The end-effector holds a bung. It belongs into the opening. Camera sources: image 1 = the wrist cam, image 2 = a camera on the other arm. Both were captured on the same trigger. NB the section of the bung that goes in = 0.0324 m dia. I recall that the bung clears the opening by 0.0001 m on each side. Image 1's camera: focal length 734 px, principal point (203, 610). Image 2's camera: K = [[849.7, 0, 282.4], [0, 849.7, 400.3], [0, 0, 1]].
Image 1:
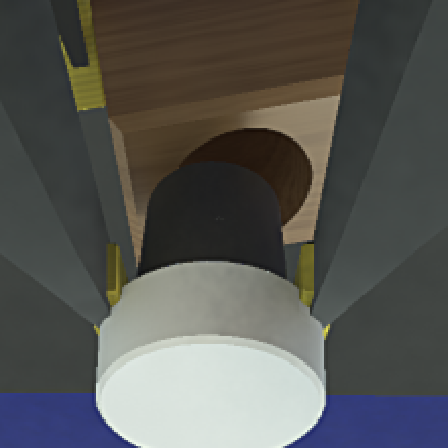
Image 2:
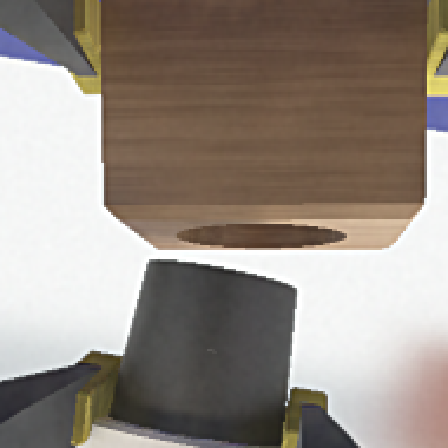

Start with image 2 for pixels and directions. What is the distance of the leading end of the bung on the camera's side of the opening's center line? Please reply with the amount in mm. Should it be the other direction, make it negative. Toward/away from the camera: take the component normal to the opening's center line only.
+2.2
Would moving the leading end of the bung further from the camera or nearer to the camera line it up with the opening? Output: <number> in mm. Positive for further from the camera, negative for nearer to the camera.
+2.2
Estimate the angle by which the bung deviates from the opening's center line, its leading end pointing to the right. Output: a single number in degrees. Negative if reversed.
+10
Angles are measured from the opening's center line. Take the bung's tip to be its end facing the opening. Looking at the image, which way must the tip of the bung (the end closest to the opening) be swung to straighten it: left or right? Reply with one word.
left
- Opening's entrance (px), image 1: (239, 193)
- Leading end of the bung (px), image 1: (213, 218)
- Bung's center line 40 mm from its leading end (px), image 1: (210, 381)
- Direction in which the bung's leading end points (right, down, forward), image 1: [0.02, -0.96, 0.27]
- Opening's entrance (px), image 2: (261, 237)
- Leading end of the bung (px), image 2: (223, 276)
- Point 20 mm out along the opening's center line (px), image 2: (261, 341)
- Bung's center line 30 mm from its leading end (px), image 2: (195, 432)
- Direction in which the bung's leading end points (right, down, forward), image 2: [0.18, -0.98, -0.02]
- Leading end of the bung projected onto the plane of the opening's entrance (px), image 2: (223, 235)
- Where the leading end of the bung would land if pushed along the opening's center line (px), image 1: (207, 189)
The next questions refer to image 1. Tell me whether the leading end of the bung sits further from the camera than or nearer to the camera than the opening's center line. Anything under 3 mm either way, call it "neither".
Nearer
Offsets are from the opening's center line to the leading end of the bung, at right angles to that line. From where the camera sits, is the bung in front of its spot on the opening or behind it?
in front
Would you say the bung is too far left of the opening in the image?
Yes
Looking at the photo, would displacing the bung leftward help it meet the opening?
No
